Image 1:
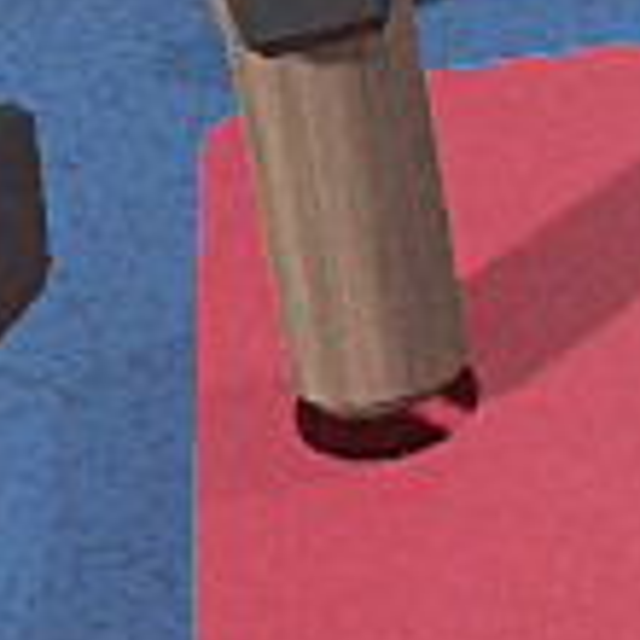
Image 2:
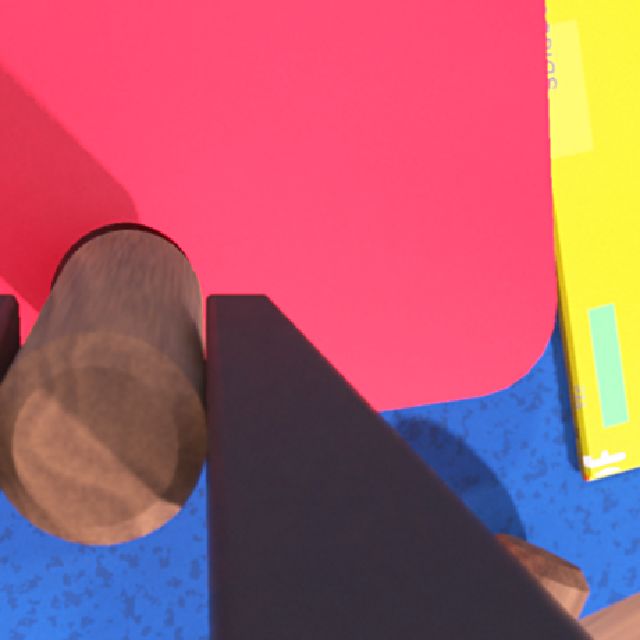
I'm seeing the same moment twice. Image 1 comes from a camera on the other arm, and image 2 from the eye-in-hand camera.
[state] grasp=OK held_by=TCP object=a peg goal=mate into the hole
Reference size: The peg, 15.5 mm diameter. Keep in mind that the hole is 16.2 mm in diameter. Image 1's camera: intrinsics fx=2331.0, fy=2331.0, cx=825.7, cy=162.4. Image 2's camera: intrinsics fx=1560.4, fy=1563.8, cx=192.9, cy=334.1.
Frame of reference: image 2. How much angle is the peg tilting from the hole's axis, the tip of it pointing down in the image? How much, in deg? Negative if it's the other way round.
-1
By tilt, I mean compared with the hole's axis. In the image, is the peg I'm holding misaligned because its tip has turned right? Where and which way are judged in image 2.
Yes
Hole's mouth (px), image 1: (386, 402)
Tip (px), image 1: (384, 388)
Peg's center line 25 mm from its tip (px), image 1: (336, 113)
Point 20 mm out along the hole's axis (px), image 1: (350, 212)
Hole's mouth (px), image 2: (124, 298)
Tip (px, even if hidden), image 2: (129, 300)
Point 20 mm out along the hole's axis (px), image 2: (170, 329)
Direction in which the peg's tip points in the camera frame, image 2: [0.00, -0.19, 0.98]
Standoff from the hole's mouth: 2 mm
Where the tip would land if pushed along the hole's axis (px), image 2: (126, 298)
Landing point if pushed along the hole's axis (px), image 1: (386, 403)
